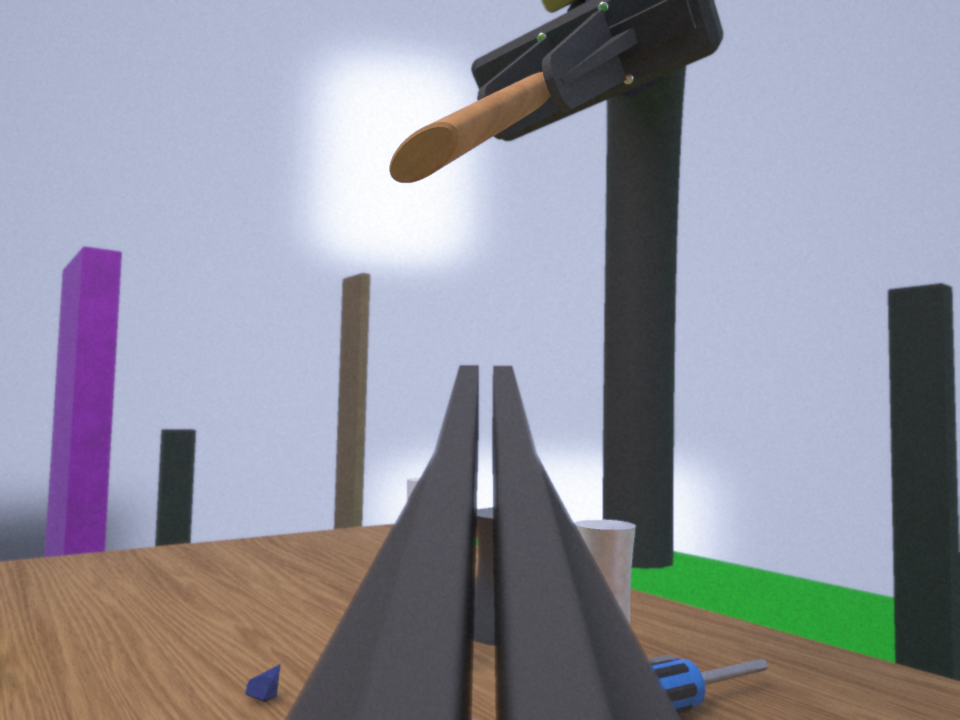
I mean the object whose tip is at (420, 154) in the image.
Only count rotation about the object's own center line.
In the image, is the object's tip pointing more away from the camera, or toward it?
Toward
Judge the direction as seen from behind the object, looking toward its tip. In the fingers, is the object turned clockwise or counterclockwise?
Clockwise
